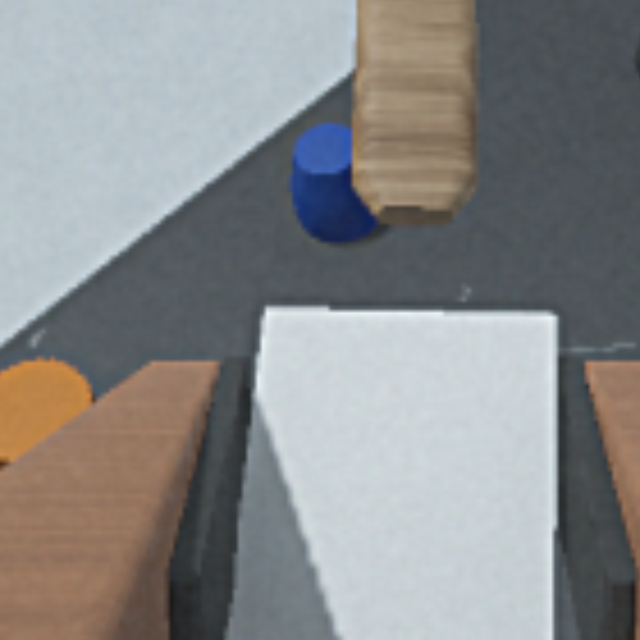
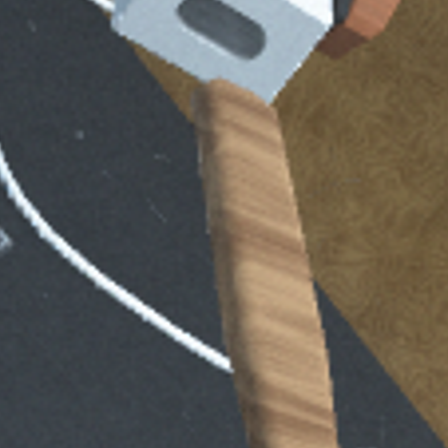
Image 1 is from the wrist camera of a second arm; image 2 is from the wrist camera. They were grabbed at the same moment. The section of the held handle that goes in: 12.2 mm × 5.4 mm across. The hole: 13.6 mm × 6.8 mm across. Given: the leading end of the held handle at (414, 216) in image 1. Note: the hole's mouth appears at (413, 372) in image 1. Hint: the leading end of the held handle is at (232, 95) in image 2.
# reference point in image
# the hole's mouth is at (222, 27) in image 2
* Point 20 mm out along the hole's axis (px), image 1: (423, 206)
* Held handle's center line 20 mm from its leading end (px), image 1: (416, 52)
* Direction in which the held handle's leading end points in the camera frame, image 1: [-0.01, 0.86, -0.50]
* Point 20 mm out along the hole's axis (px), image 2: (221, 111)
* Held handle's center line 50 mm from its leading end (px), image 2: (272, 326)
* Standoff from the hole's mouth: 17.4 mm
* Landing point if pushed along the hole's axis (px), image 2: (232, 22)
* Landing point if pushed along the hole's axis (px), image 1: (404, 362)
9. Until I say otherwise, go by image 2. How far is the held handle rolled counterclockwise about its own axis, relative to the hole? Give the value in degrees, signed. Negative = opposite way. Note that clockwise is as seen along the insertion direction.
5
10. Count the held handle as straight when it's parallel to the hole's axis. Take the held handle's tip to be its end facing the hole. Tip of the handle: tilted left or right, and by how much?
Left by 5°
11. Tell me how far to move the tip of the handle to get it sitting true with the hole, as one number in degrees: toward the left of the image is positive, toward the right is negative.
-5°
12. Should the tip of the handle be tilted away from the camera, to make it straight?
No
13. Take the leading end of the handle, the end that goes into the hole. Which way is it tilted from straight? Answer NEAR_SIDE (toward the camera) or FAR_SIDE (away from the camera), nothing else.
FAR_SIDE
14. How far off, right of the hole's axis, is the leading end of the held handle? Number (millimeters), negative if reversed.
1.4
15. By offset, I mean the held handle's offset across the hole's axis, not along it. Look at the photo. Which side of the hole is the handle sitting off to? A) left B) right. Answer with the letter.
B
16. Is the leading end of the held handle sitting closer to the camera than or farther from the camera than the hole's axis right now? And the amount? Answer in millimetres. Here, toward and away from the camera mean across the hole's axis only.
Closer, 0.9 mm
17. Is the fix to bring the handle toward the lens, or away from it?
Away from the lens, 0.9 mm.
